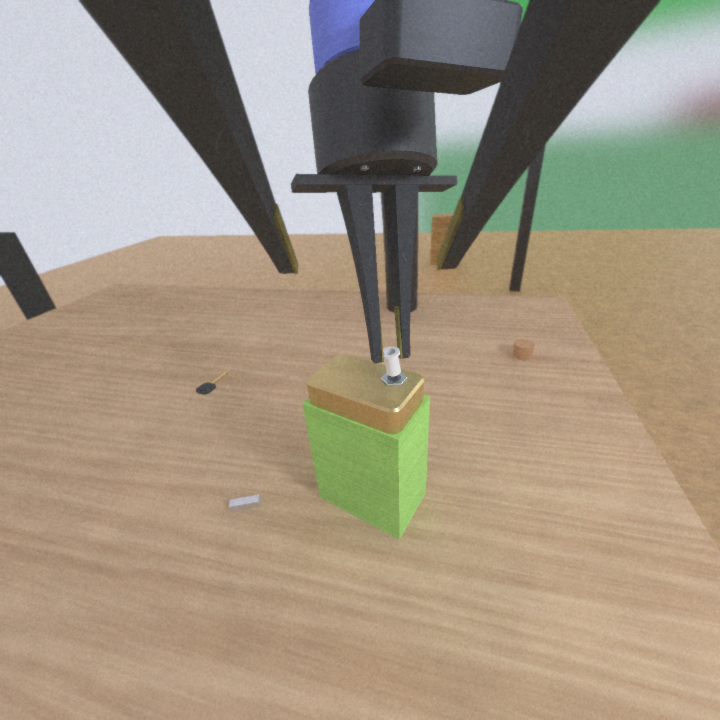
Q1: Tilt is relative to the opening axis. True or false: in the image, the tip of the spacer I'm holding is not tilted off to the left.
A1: True
